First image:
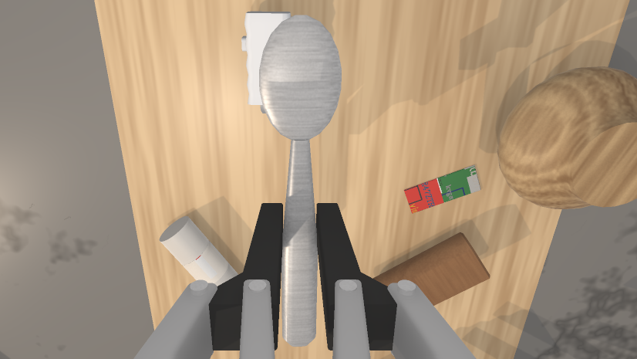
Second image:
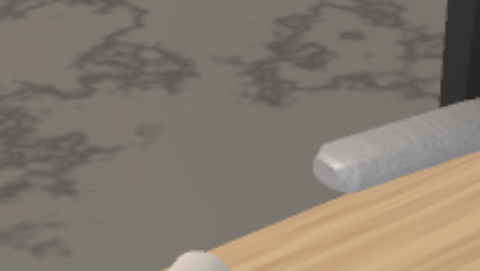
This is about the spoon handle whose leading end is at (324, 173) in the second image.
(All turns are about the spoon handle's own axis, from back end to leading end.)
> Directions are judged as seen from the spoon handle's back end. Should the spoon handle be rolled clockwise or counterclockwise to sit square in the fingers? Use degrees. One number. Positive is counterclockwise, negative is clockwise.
-4
